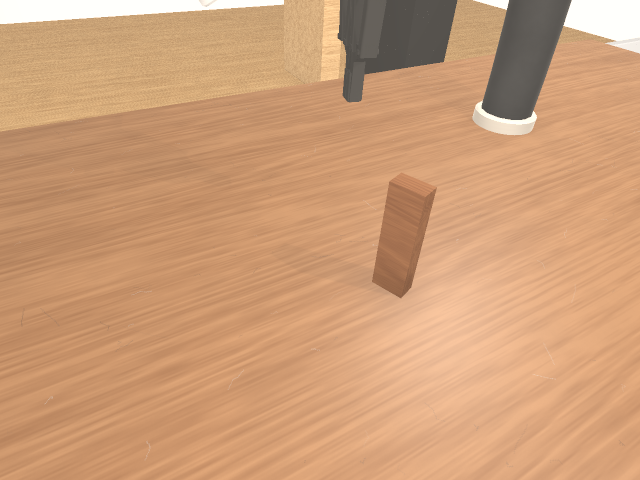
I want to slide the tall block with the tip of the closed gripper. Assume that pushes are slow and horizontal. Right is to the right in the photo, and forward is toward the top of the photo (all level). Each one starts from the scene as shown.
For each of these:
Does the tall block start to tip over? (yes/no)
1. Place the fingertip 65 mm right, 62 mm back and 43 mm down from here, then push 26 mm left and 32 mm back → yes
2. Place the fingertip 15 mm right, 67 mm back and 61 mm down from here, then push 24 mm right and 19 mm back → yes
